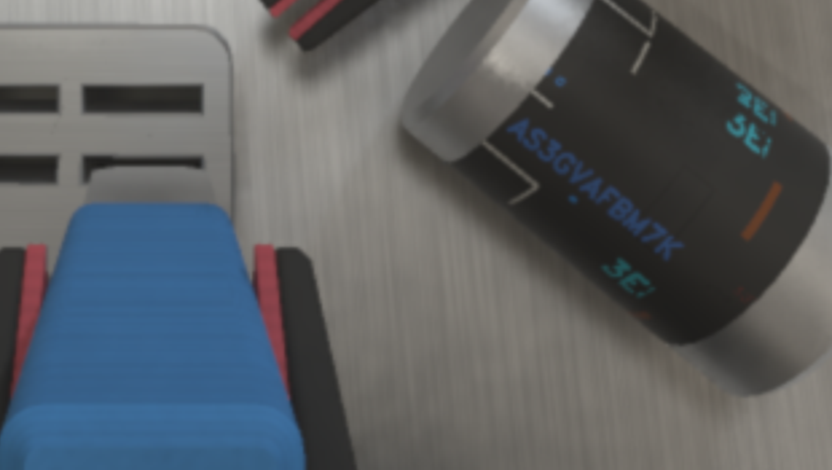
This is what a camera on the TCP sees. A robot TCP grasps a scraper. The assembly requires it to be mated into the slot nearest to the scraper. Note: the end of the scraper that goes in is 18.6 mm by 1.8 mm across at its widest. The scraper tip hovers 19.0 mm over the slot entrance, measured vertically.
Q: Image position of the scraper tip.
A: (150, 169)
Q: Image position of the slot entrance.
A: (142, 170)
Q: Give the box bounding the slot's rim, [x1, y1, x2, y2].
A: [82, 156, 201, 185]
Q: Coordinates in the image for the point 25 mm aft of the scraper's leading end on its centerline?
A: (150, 194)
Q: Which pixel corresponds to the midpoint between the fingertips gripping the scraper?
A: (150, 269)
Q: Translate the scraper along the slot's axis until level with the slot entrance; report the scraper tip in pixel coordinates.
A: (155, 156)
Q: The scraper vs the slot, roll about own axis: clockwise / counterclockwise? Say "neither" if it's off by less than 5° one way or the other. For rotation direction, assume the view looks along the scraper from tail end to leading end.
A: neither
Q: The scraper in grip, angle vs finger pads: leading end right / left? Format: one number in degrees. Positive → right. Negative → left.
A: 0
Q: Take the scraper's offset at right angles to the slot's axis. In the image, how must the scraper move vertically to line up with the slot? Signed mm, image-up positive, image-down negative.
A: -2.5 mm
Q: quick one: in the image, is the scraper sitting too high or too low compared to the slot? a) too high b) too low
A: a
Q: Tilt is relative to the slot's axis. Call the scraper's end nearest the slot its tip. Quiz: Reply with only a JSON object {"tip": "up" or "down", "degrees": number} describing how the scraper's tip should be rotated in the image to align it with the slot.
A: {"tip": "down", "degrees": 2}
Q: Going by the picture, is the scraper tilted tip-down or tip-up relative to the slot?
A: tip-up
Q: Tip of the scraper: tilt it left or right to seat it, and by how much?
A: Right by 3°
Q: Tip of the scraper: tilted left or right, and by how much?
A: Left by 3°
